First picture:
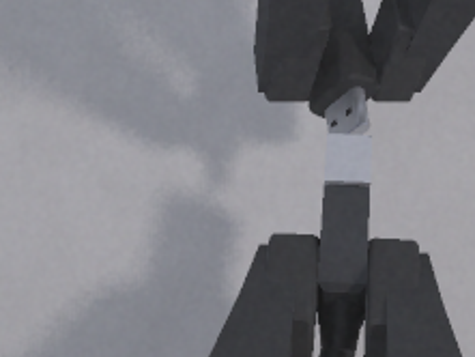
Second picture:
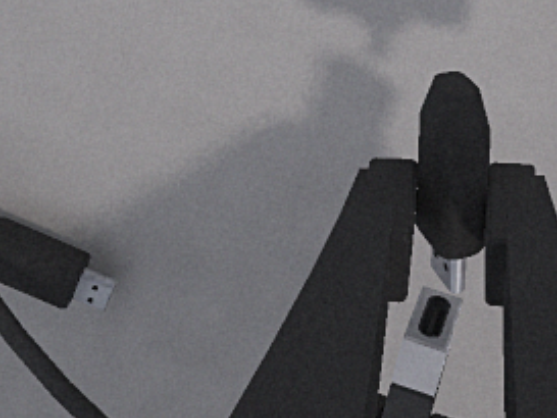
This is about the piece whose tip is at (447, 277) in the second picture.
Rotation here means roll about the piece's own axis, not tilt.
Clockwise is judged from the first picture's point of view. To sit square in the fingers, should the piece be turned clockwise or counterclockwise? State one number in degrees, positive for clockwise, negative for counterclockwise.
-28
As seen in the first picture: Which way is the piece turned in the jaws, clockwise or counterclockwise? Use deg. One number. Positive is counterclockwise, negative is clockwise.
-28
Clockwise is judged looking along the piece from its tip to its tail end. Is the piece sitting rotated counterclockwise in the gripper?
No
